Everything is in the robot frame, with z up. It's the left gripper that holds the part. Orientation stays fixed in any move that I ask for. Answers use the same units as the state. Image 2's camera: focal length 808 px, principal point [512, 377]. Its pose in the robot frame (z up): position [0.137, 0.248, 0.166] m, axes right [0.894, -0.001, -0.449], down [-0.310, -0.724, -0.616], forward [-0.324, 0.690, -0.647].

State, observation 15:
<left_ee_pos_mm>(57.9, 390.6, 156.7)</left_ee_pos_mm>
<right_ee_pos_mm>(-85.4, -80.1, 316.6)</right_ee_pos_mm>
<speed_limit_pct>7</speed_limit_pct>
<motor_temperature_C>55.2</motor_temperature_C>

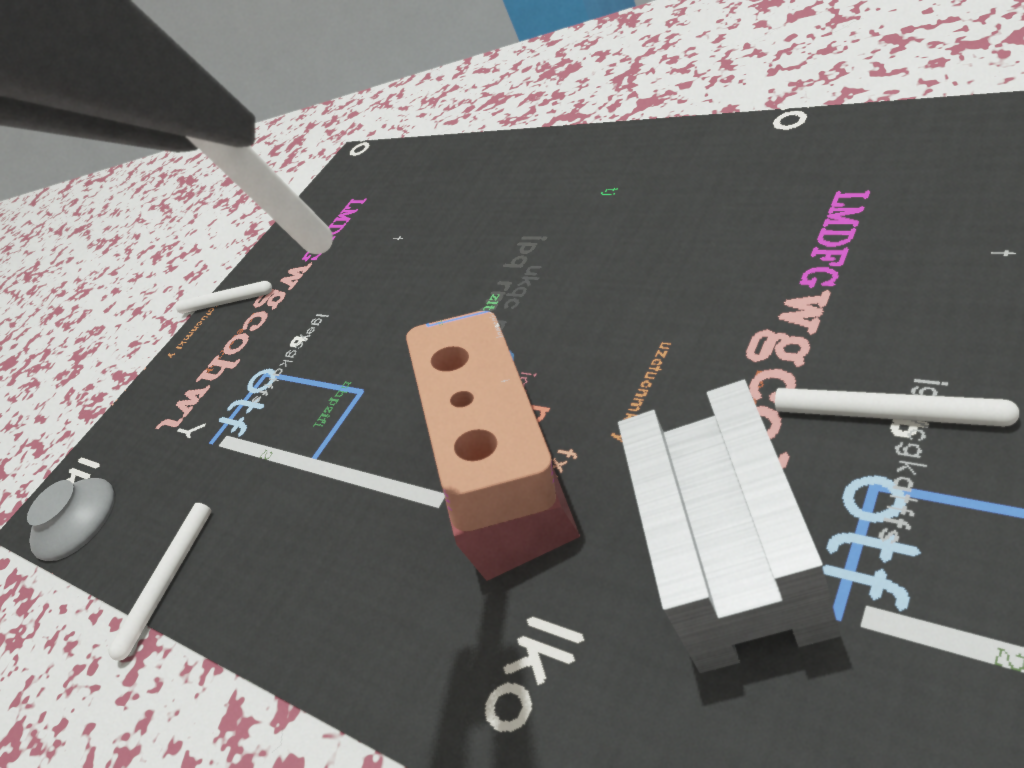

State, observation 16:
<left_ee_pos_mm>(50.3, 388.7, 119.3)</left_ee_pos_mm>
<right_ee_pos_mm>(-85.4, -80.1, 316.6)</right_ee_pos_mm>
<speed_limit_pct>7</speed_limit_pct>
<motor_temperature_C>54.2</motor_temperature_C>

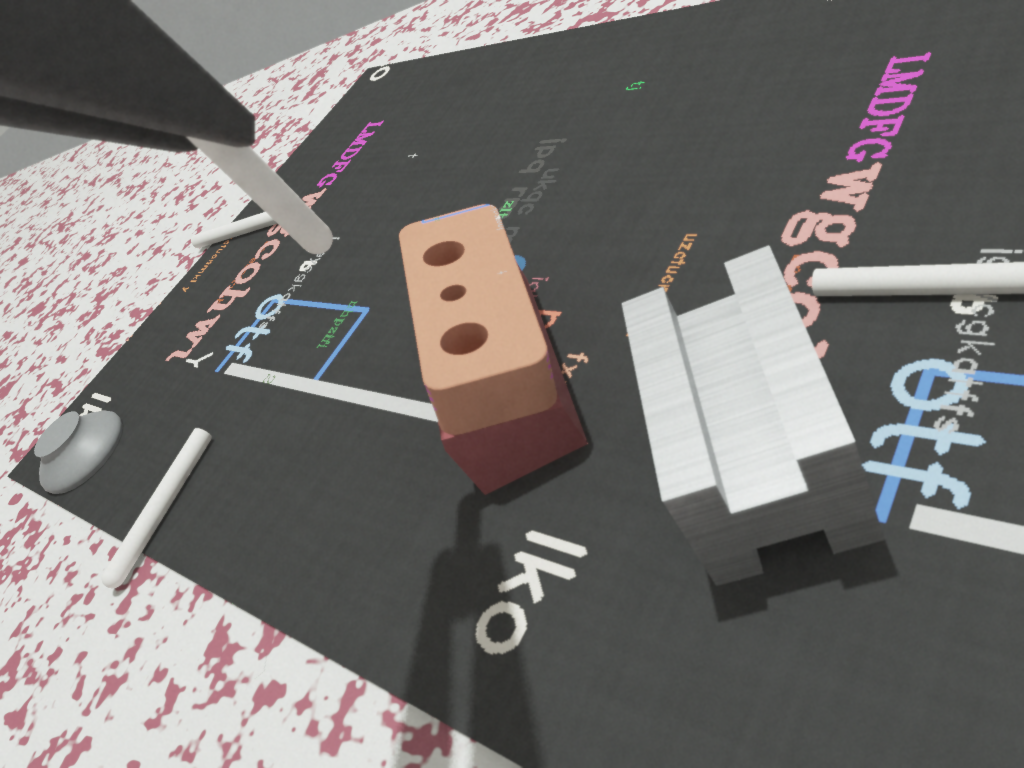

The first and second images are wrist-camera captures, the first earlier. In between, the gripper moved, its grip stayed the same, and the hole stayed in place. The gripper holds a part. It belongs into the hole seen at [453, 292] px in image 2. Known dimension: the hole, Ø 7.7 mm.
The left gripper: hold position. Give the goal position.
(50.3, 388.7, 119.3)

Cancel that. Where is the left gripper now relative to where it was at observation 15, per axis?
(-7.6, -1.9, -37.4)

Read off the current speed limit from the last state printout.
7%
